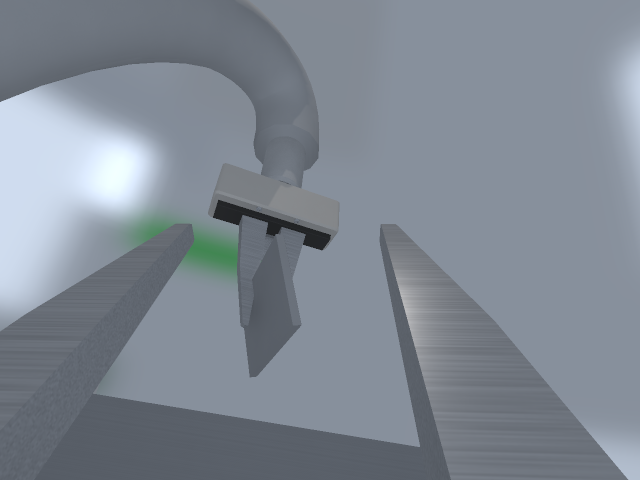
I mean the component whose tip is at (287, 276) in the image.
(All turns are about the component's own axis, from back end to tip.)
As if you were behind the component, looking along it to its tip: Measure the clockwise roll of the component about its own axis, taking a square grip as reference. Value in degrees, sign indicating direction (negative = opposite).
17
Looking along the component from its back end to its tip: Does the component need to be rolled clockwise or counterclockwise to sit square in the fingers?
Counterclockwise
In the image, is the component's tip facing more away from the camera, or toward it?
Toward
